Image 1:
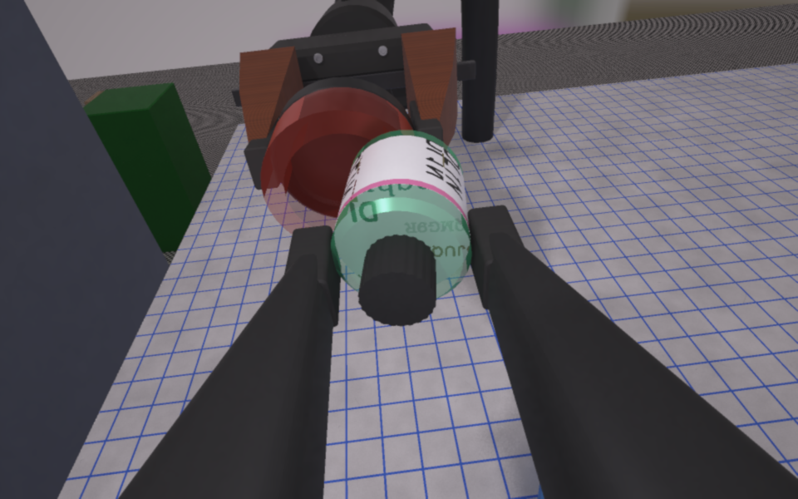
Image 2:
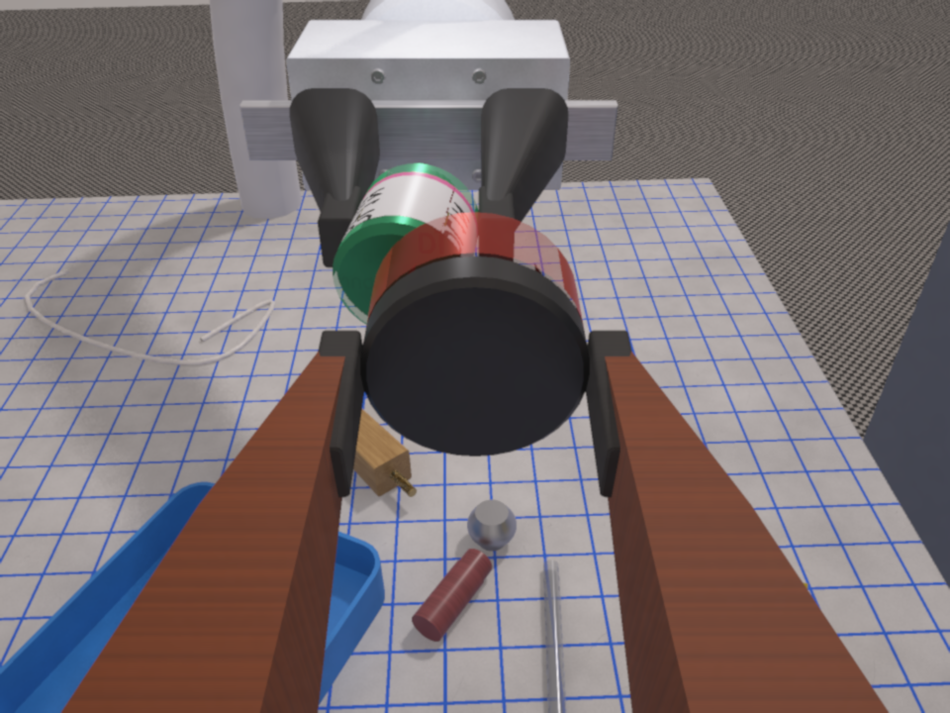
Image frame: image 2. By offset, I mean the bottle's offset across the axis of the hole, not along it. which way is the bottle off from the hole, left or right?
left
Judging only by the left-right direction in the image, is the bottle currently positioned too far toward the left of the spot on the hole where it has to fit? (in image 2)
Yes
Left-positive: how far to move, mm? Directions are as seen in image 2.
-19 mm
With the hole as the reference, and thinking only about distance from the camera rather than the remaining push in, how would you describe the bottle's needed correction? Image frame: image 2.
Further from the camera
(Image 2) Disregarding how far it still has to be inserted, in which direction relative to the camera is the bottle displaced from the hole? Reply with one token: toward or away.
toward
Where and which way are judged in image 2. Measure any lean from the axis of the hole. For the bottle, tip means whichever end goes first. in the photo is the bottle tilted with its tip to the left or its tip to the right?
left
